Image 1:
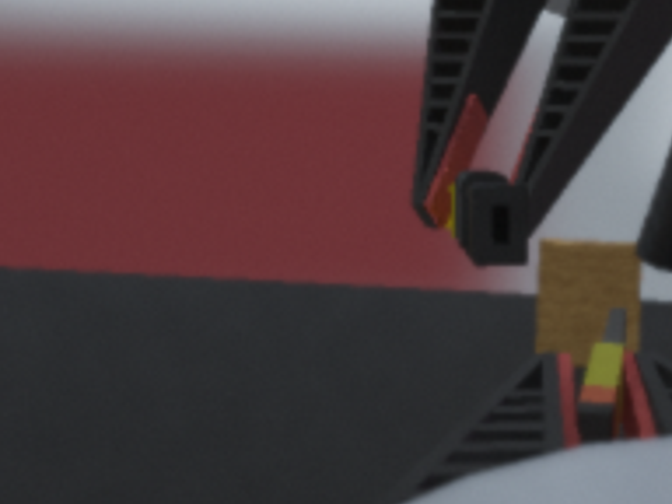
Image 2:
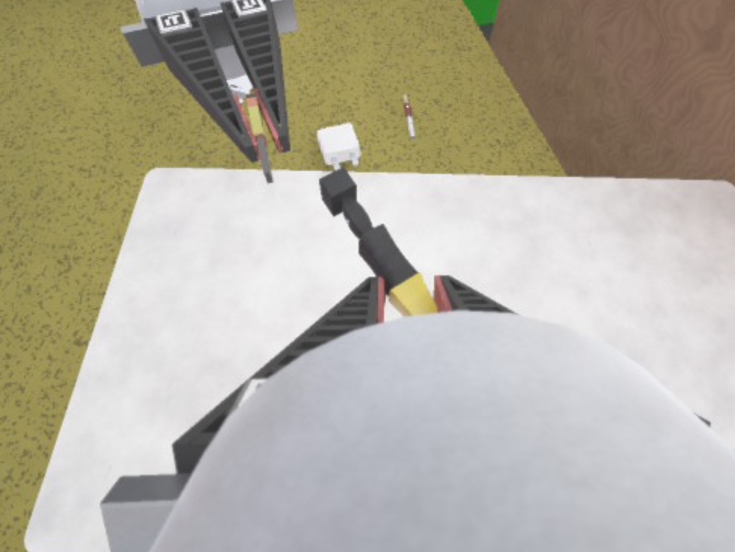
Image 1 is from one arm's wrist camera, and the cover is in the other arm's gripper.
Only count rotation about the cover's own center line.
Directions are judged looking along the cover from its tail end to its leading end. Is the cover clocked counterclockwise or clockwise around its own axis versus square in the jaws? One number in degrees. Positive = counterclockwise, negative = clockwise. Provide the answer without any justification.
-5
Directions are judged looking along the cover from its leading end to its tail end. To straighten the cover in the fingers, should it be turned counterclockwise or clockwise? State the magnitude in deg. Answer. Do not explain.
Clockwise, 5°
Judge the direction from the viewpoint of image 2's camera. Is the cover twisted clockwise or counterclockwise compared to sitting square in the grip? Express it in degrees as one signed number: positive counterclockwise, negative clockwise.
-5
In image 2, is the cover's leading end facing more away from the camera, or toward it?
Away
